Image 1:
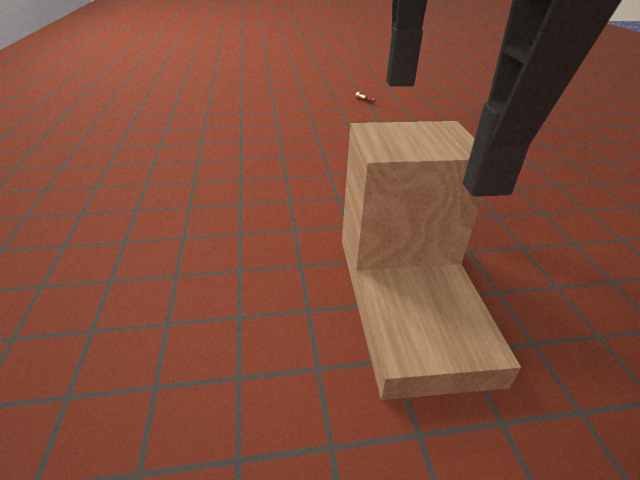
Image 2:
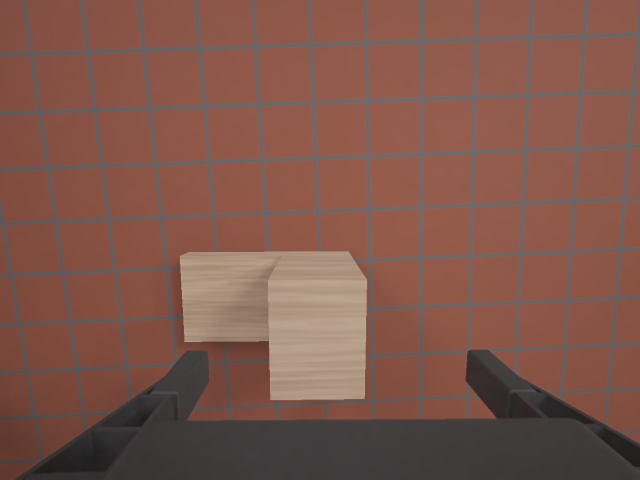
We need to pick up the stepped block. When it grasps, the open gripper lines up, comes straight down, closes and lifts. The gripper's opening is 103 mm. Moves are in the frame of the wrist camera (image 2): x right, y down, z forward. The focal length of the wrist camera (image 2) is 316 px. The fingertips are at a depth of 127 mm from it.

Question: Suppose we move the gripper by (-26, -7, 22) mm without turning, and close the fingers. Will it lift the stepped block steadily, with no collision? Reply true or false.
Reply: true

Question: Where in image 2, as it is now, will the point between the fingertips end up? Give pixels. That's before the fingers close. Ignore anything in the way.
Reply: (279, 333)

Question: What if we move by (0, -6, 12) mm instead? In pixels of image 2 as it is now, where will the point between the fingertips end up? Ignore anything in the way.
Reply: (336, 342)

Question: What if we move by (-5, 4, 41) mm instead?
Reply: (324, 342)
